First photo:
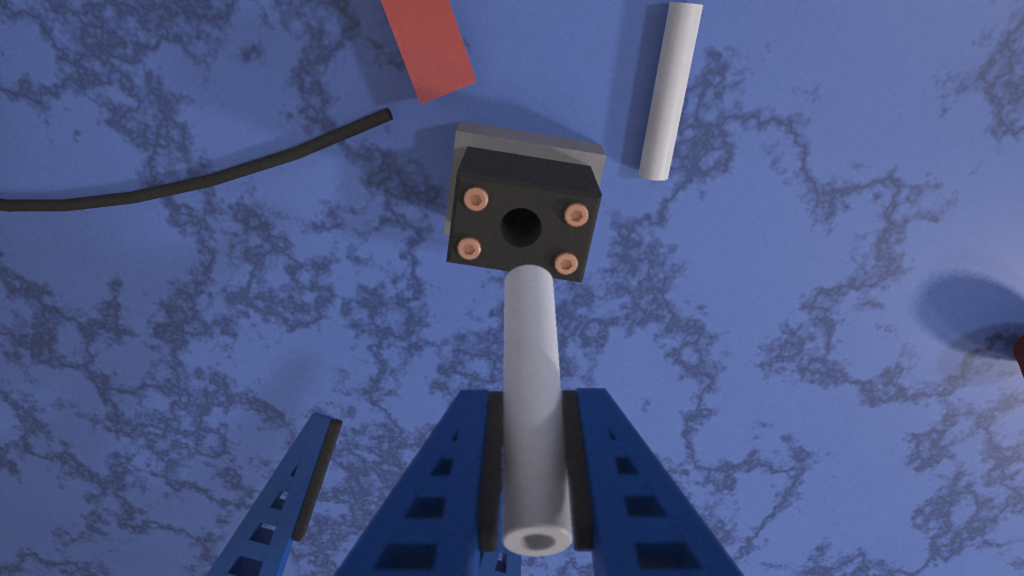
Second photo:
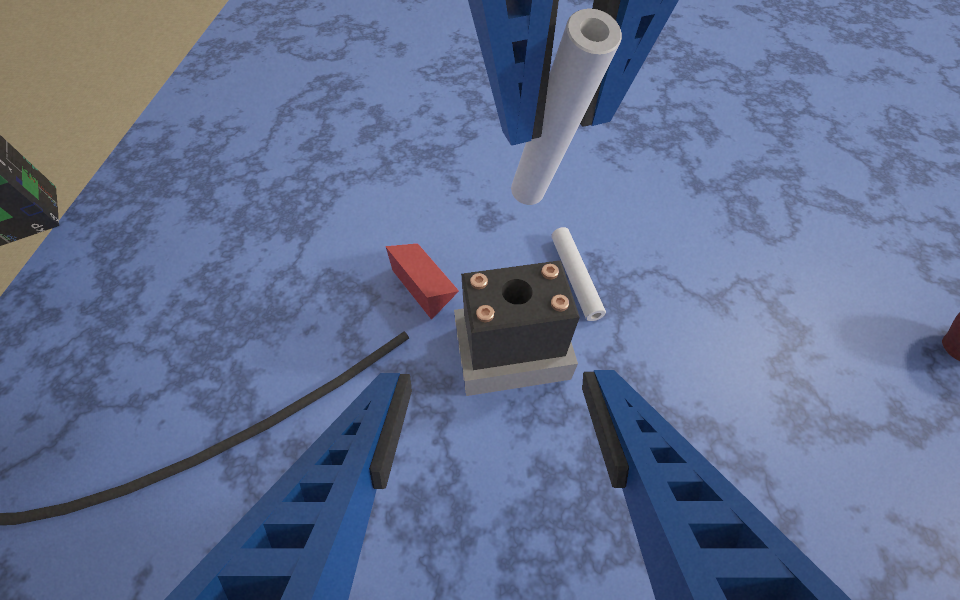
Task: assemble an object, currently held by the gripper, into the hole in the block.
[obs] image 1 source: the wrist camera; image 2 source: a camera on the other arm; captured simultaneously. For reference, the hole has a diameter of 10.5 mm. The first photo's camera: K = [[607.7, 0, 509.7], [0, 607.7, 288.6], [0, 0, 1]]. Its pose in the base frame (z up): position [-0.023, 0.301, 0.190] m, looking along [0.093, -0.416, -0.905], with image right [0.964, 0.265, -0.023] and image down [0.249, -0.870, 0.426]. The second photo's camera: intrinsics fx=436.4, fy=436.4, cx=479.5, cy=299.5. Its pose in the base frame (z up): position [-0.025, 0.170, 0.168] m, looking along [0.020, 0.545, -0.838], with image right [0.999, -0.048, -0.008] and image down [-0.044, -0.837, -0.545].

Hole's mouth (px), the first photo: [520, 227]
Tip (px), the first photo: [528, 283]
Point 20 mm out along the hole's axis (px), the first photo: [520, 258]
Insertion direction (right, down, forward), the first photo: [0.02, -0.43, 0.90]
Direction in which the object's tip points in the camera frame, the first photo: [0.00, -0.69, 0.73]
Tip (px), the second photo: [527, 189]
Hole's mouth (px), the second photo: [517, 291]
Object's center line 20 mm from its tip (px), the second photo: [547, 142]
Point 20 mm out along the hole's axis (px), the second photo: [521, 254]
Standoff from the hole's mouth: 42 mm
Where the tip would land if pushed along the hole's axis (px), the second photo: [517, 281]
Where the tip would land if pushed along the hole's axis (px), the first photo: [527, 213]
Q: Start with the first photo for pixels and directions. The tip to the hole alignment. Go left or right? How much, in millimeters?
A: 2 mm left
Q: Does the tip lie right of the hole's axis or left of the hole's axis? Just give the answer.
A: Right
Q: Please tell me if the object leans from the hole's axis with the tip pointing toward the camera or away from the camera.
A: Toward
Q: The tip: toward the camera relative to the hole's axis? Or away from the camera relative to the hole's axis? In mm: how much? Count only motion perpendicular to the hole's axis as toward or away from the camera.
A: 4 mm toward
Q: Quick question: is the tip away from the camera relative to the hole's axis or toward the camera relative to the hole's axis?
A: Toward
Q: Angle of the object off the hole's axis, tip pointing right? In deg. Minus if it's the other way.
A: -1.1
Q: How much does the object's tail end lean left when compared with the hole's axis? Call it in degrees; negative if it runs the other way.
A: -1.1
